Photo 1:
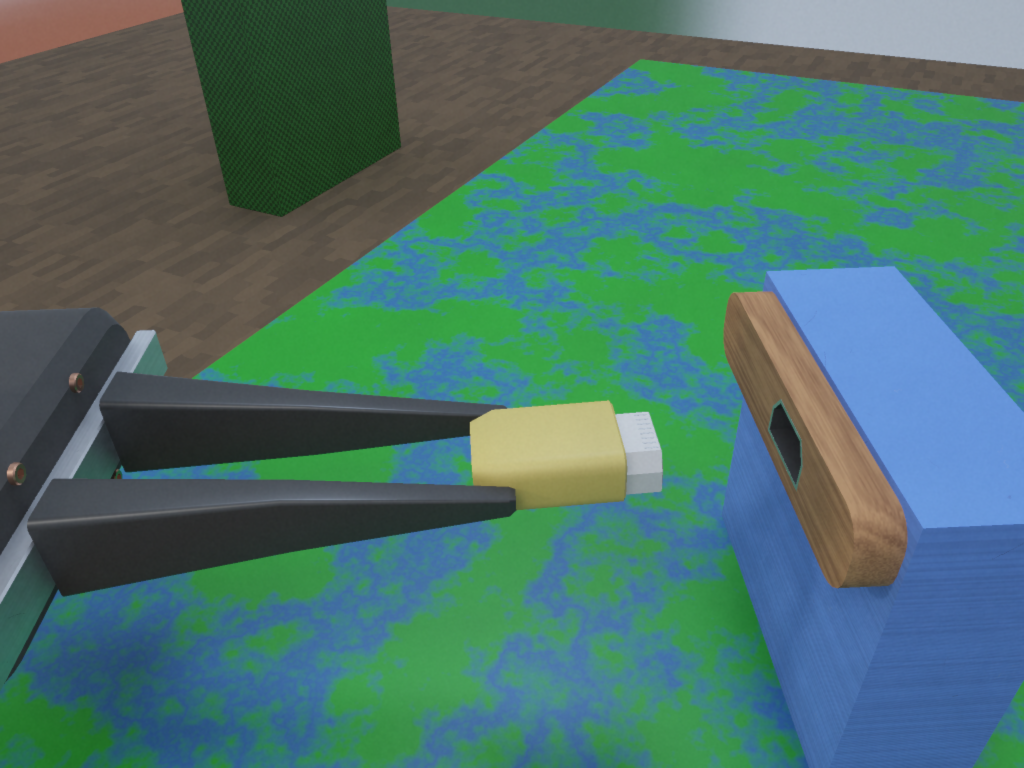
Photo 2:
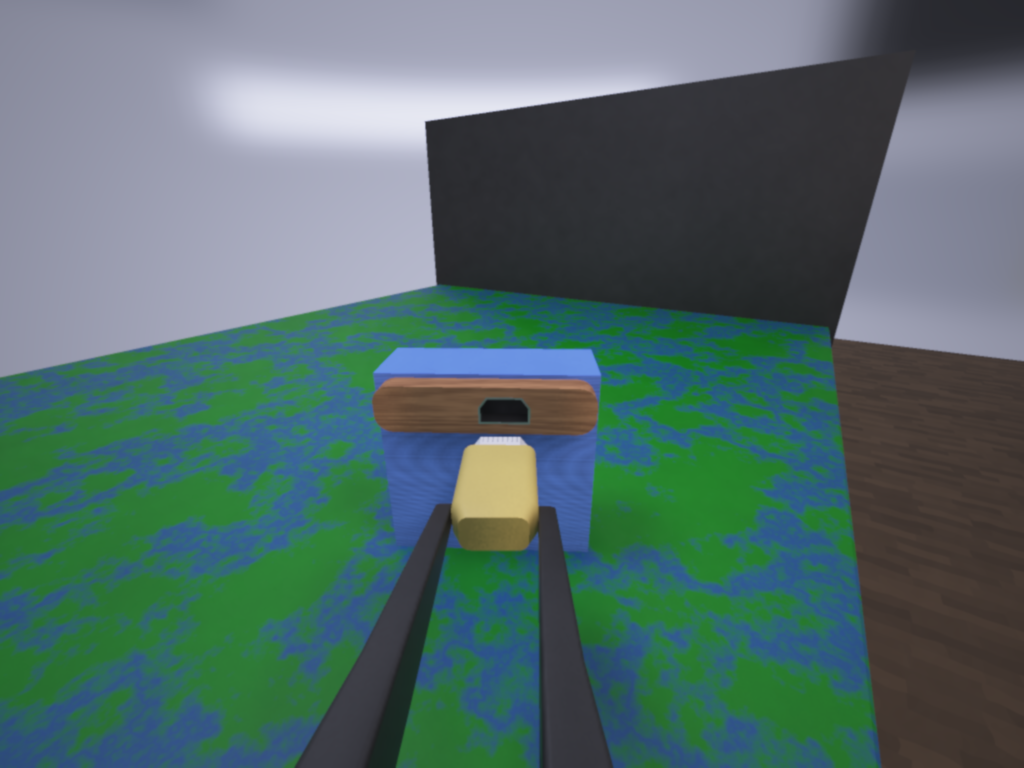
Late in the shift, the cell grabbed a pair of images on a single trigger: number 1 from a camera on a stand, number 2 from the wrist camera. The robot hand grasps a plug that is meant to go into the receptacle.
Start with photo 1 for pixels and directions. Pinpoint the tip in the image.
(653, 446)

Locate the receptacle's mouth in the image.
(786, 439)

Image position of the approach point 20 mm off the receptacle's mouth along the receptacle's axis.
(708, 442)

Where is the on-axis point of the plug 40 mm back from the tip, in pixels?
(496, 459)

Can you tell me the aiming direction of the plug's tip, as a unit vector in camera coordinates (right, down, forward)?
[1.00, -0.08, 0.03]

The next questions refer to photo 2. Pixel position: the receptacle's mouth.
(504, 411)

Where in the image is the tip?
(500, 448)

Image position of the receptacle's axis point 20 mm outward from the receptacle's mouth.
(500, 431)

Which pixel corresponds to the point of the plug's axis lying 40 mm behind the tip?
(494, 520)

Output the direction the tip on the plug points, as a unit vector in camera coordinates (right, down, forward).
[0.02, -0.40, 0.92]

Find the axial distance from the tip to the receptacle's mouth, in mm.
34.1 mm

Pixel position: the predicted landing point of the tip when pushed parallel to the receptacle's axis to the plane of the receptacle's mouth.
(506, 410)

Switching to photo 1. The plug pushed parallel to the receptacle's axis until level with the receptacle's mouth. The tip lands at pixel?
(787, 440)

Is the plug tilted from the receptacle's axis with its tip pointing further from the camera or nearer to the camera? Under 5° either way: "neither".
neither

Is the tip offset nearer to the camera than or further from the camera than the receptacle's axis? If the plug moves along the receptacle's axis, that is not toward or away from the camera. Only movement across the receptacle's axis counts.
Nearer

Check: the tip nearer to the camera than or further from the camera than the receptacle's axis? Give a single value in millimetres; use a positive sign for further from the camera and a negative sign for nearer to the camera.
-1.0

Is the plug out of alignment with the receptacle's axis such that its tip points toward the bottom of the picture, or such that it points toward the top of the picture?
Up

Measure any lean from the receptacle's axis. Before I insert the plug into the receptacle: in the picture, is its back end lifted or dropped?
Dropped
